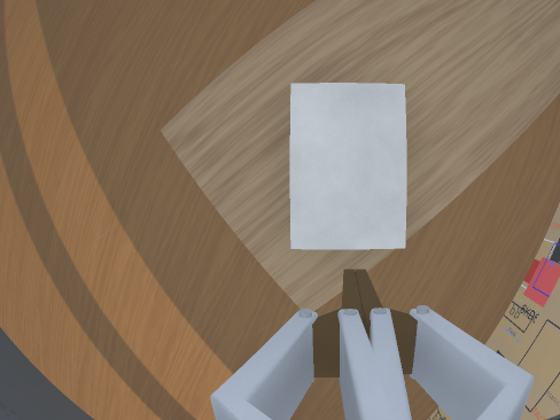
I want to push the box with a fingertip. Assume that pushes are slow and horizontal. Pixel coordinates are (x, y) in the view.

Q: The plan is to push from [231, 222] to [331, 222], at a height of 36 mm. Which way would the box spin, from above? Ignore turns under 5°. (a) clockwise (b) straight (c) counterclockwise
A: c
